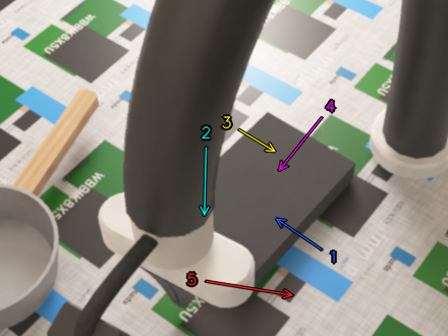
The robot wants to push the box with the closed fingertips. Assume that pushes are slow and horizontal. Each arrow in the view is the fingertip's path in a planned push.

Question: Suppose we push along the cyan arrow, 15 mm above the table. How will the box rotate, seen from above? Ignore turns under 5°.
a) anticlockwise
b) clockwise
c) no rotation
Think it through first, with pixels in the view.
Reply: The push goes from (206, 147) to (204, 214).
In the view, it goes mostly down.
The center of mass is at (256, 198).
The push's line passes left of the center of mass.
Pushing down, left of the center of mass, turns it counterclockwise.
Answer: a
